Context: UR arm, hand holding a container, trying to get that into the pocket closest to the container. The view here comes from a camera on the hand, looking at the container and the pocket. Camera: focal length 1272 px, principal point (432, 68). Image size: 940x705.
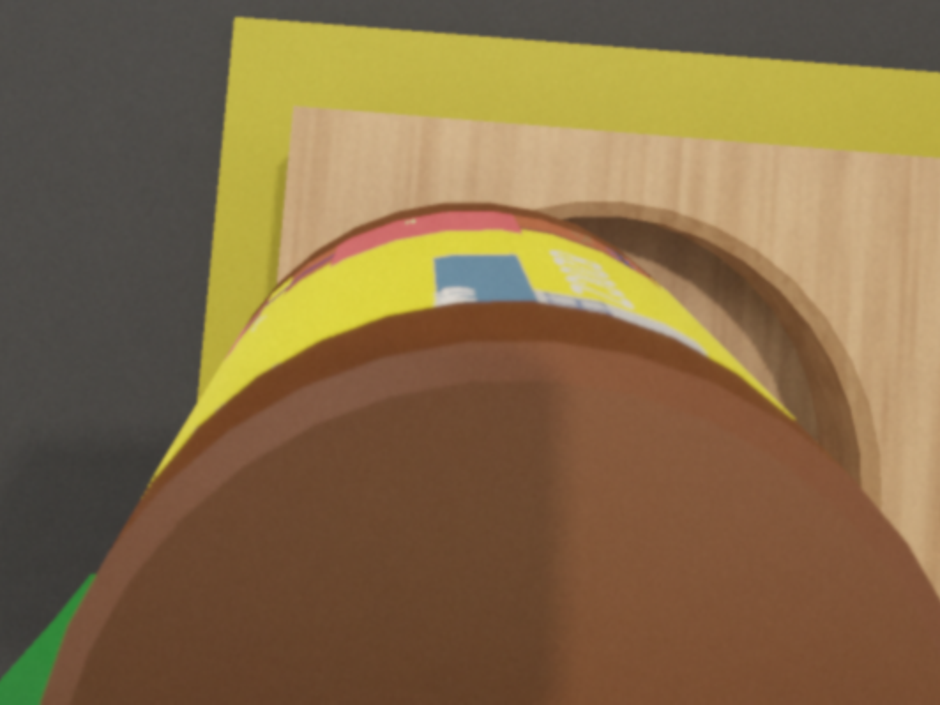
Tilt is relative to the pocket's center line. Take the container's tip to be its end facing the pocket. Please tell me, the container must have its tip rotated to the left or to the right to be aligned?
To the right.
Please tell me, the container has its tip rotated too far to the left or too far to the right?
Too far to the left.
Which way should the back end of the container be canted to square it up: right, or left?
It should be canted left.
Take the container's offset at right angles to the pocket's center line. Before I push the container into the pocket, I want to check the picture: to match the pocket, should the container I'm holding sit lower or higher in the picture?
lower
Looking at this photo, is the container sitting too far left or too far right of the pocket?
It's sitting too far left.
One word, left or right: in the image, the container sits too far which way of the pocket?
left
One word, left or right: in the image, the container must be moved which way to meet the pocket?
right
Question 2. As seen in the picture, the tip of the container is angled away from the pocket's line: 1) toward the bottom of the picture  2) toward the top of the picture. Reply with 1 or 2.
2
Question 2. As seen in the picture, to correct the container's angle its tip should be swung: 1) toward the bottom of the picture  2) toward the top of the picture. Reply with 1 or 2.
1
